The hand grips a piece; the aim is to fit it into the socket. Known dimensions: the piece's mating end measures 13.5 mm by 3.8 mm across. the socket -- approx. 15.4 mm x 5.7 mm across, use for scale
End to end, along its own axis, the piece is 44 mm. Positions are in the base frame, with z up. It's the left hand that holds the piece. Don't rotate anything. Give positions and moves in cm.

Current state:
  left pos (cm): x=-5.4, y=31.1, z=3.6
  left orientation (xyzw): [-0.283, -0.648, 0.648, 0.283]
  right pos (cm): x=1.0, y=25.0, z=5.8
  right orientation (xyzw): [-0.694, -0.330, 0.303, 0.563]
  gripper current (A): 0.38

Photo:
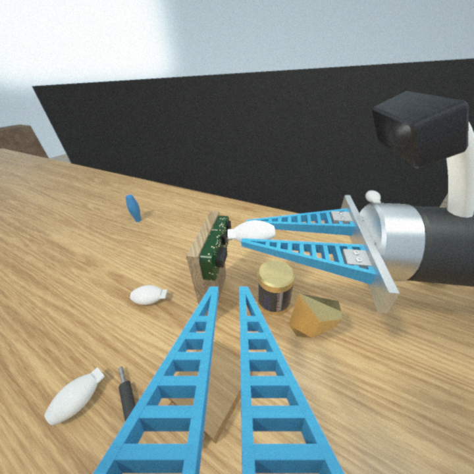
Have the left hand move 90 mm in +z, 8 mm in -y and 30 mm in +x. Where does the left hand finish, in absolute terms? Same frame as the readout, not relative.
x=-2.4, y=30.3, z=12.6
